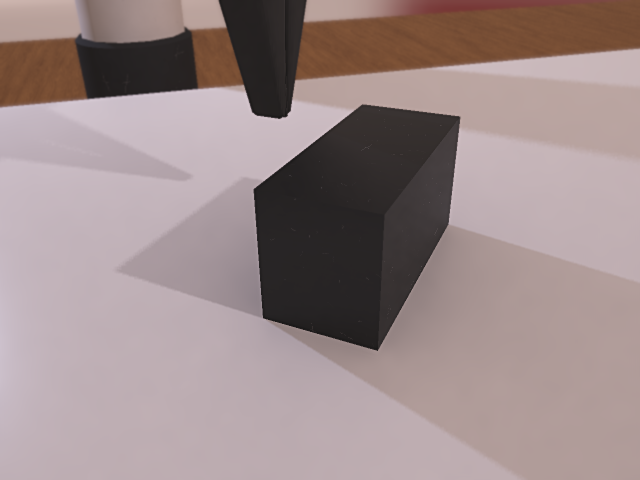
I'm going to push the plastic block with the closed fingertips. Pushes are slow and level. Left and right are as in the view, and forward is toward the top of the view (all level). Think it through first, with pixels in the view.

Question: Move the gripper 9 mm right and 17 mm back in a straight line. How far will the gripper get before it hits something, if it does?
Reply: Path of the gripper's tip: (271, 114) to (293, 129)
Height above the table: 38 mm to 38 mm
Nothing is in the way.
Answer: All the way
